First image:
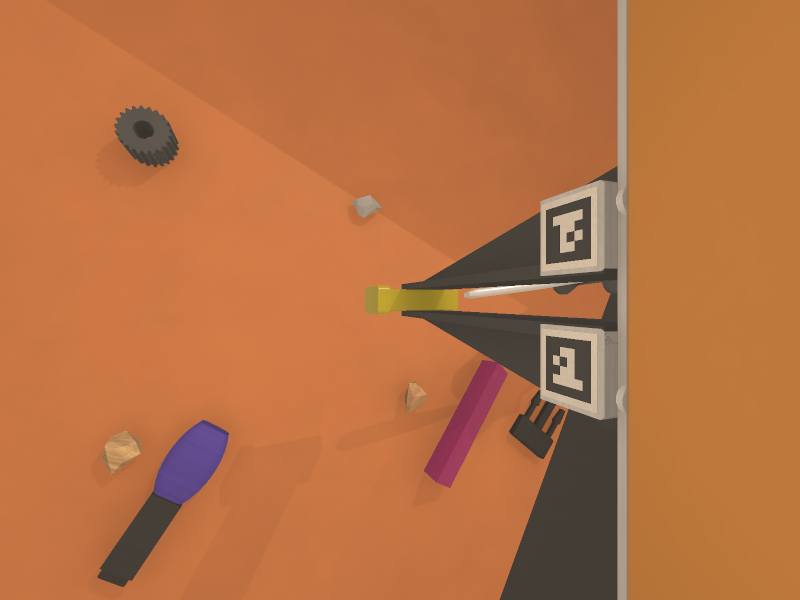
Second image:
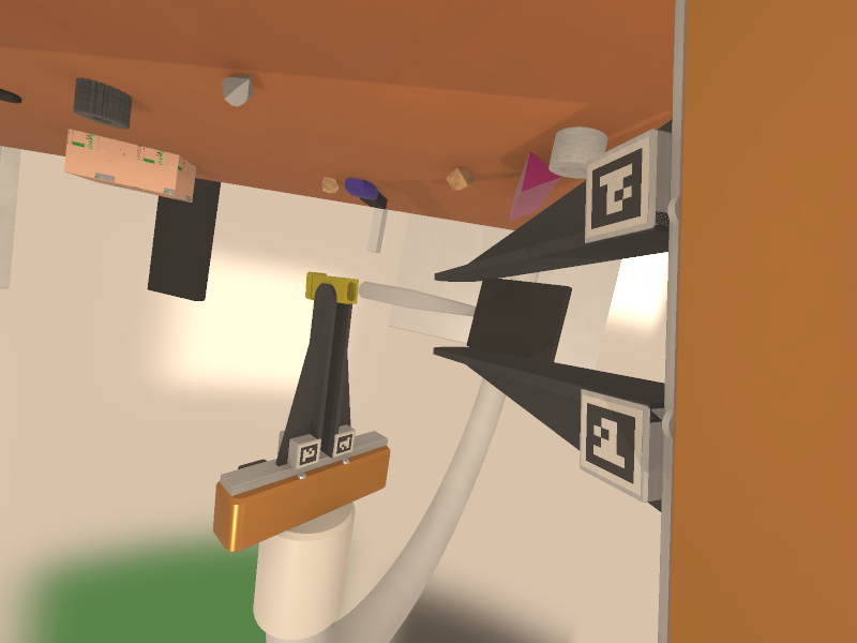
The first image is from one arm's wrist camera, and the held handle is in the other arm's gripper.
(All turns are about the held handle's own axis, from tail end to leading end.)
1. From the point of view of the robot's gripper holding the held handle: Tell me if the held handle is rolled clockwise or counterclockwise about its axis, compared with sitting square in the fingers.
Clockwise
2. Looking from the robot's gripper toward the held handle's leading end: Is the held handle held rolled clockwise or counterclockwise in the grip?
Clockwise
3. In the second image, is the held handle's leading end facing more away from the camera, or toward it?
Away
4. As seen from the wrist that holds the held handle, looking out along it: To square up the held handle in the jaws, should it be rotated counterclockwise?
Yes
